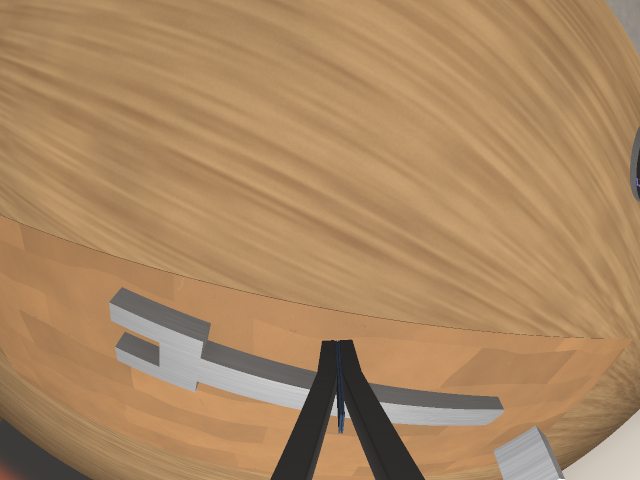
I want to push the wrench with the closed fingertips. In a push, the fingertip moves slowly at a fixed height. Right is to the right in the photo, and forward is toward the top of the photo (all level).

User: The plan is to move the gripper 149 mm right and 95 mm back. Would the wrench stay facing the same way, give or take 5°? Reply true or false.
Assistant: true

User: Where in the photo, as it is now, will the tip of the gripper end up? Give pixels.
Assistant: (519, 409)

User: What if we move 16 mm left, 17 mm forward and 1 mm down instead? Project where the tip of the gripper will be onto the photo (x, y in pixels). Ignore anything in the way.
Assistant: (297, 322)

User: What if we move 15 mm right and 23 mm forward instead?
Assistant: (378, 311)
